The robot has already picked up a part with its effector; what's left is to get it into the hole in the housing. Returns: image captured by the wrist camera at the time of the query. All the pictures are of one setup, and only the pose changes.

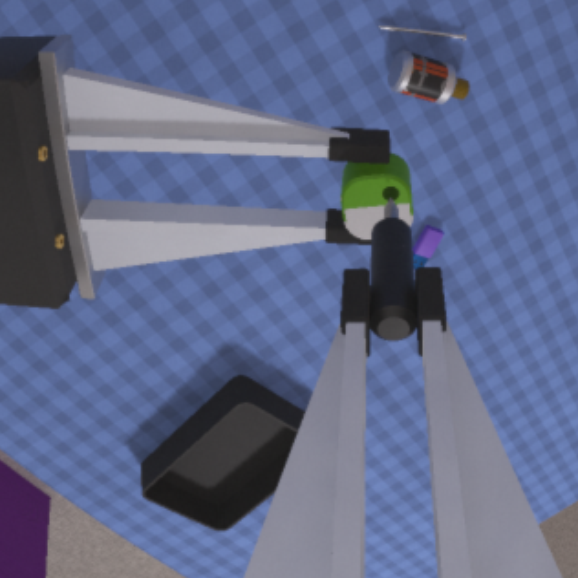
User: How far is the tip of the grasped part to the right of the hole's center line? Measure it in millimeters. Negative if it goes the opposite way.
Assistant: 0.0
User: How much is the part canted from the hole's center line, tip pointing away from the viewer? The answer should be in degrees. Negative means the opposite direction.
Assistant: 0
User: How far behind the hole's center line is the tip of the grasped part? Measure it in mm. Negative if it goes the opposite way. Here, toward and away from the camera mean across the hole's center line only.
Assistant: 0.0
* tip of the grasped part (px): (390, 198)
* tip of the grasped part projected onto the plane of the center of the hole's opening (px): (390, 193)

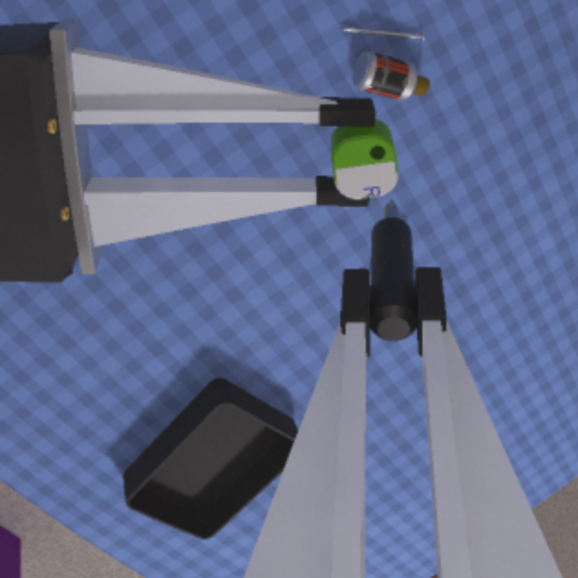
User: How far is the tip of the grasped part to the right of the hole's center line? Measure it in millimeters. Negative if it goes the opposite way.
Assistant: 1.4
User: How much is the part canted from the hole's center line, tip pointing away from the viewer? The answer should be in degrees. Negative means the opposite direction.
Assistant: -2
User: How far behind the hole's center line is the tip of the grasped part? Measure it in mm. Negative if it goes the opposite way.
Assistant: 2.9
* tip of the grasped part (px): (390, 198)
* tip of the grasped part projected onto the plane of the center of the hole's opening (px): (383, 159)

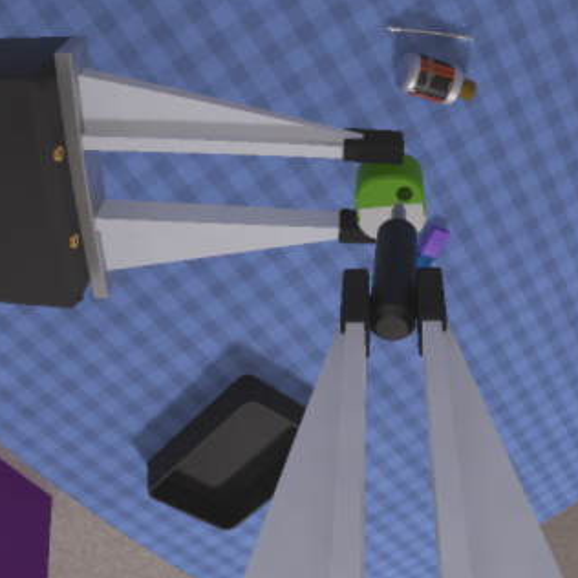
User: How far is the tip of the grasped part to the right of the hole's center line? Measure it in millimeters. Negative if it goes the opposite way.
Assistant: -1.8
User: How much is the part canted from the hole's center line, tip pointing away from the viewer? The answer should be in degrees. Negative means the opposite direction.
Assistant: 1
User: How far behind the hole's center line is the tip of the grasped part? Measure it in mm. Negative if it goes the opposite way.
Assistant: -1.1
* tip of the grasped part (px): (399, 199)
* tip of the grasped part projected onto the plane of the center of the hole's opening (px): (398, 191)

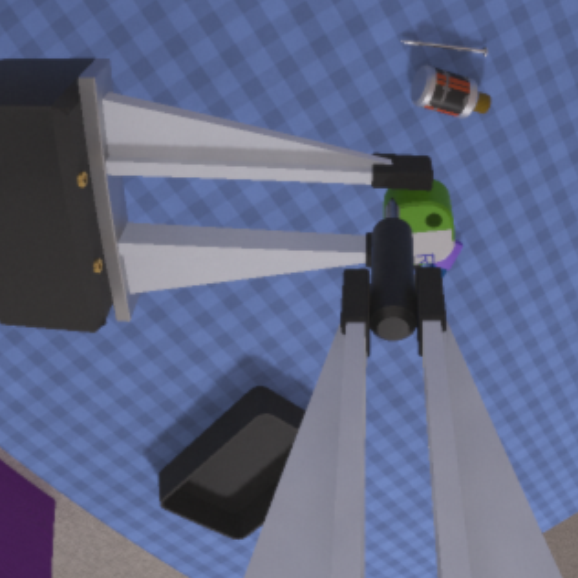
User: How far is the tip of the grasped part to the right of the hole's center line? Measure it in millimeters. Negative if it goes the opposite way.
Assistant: -12.7
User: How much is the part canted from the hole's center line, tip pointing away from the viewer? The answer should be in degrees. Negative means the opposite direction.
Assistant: 0
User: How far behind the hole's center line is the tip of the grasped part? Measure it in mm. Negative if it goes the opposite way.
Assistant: -9.5
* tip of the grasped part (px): (392, 198)
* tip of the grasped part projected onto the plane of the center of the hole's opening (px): (392, 198)
